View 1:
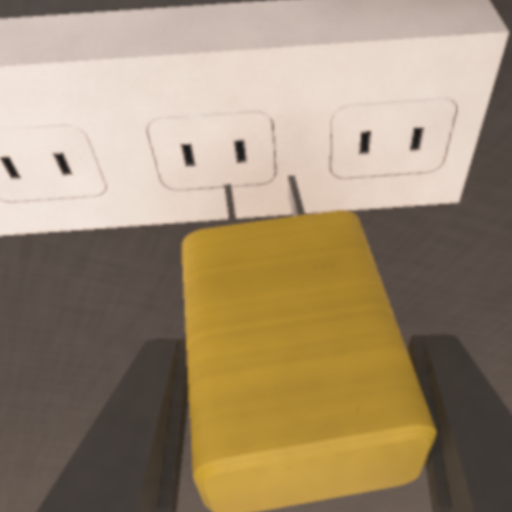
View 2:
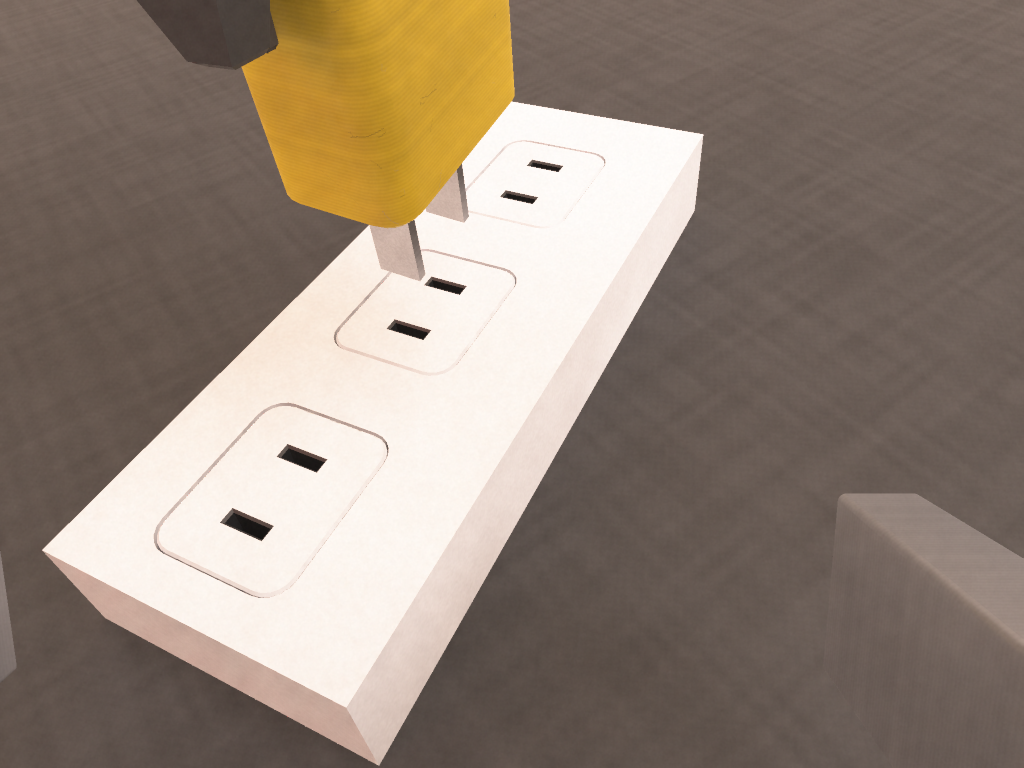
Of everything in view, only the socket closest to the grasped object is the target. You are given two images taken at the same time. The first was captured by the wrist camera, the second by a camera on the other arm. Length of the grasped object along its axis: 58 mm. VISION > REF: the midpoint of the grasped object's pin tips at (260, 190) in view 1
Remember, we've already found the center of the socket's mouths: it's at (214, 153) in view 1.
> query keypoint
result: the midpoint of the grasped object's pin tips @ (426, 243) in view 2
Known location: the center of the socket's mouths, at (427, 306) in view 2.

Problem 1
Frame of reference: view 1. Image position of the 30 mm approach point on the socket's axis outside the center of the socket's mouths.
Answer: (212, 249)
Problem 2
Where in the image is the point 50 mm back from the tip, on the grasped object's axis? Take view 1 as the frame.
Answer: (307, 423)
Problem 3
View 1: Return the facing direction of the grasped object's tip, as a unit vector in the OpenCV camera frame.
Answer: [-0.16, -0.71, 0.69]
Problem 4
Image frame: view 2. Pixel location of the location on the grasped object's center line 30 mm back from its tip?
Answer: (387, 43)
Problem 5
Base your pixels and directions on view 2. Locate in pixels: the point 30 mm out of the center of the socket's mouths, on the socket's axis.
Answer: (398, 154)
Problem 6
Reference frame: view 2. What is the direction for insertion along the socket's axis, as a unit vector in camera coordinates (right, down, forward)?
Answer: [0.07, 0.69, 0.72]
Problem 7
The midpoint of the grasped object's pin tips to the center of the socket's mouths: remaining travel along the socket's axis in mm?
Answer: 23.9 mm
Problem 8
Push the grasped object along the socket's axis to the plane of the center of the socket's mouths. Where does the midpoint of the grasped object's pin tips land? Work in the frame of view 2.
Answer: (447, 363)
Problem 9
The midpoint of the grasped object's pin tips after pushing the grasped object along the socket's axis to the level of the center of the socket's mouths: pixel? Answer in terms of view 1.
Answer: (256, 116)
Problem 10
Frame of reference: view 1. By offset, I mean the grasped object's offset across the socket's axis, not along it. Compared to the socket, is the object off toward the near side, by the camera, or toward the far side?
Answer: Toward the near side, 11.3 mm.
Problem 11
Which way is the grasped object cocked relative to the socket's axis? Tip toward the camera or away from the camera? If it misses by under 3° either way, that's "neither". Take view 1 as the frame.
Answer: away
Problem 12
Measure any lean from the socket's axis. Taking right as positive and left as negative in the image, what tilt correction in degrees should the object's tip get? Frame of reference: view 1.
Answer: 5.2°
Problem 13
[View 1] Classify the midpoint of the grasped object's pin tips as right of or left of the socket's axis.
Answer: right
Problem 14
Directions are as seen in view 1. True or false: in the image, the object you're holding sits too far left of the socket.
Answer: False
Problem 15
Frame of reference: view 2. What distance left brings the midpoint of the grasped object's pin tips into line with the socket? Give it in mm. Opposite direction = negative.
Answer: 1.6
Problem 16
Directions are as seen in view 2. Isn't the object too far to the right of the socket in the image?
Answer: Yes
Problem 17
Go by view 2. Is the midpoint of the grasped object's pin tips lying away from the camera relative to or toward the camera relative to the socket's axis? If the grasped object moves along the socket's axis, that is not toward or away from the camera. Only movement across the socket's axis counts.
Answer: toward
